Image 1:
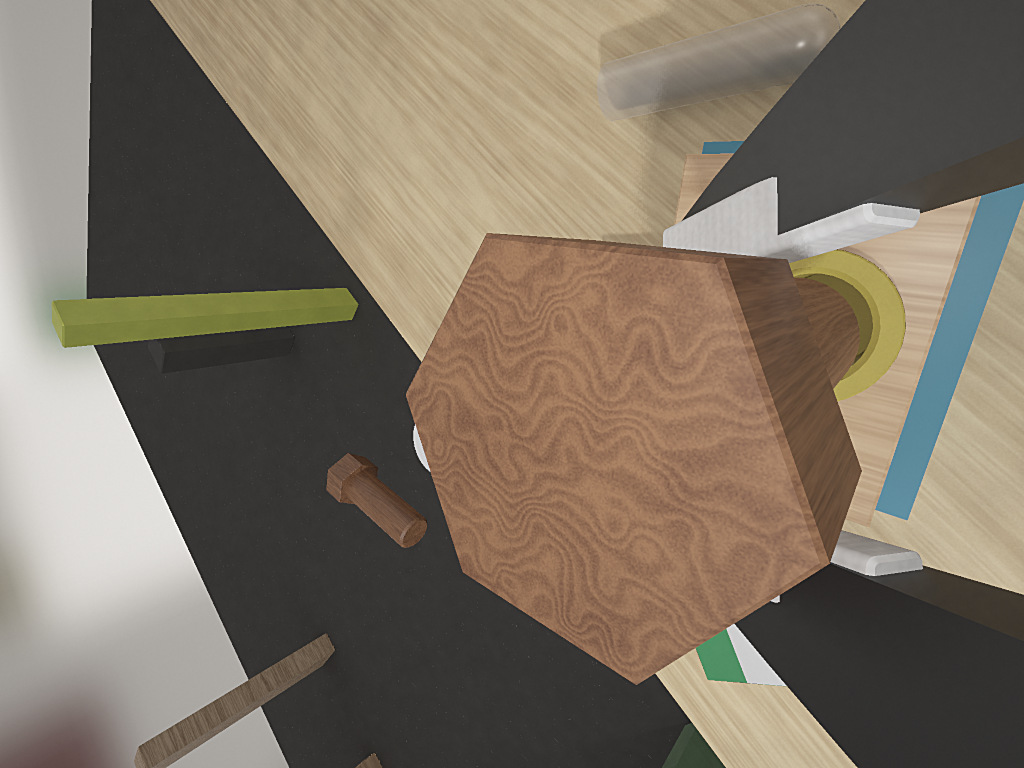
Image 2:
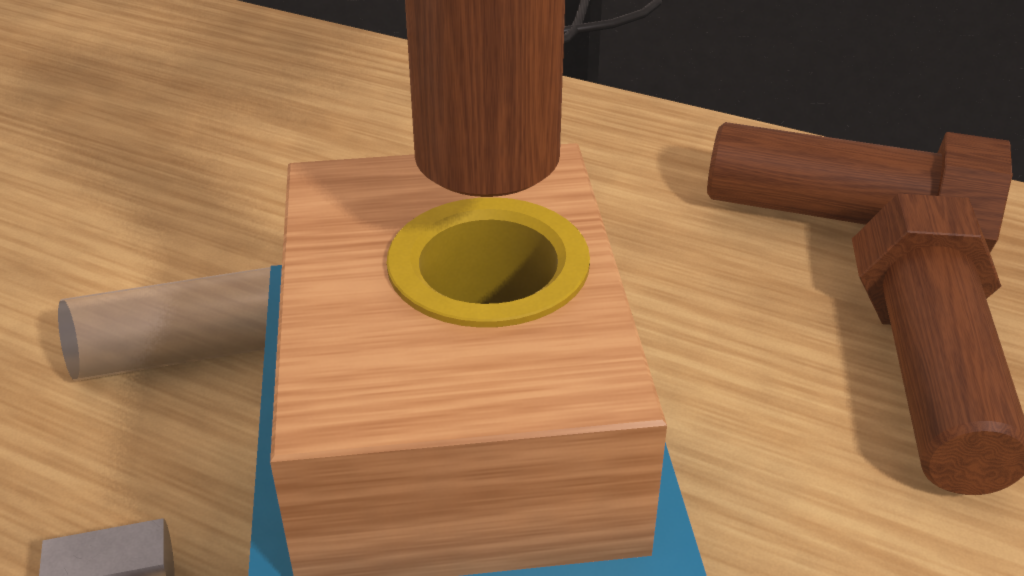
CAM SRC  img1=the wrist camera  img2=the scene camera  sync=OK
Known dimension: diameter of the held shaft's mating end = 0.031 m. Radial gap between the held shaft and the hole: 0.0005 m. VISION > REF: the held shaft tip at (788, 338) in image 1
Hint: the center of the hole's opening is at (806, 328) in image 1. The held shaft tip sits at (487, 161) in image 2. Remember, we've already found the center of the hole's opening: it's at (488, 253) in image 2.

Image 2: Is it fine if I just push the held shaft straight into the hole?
Yes. It's lined up and straight, so push it straight in.
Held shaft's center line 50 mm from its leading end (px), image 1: (729, 368)
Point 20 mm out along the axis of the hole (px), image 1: (791, 335)
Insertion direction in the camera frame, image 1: [0.63, -0.18, 0.75]
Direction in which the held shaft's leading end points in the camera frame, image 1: [0.63, -0.18, 0.76]
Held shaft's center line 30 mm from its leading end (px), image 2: (485, 32)
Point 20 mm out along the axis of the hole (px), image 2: (486, 180)
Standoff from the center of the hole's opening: 24.9 mm
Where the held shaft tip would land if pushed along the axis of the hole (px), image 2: (489, 253)
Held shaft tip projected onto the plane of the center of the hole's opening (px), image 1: (807, 328)
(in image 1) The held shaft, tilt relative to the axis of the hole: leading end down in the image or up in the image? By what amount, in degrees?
0°
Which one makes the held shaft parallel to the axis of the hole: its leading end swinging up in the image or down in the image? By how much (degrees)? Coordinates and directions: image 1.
0°
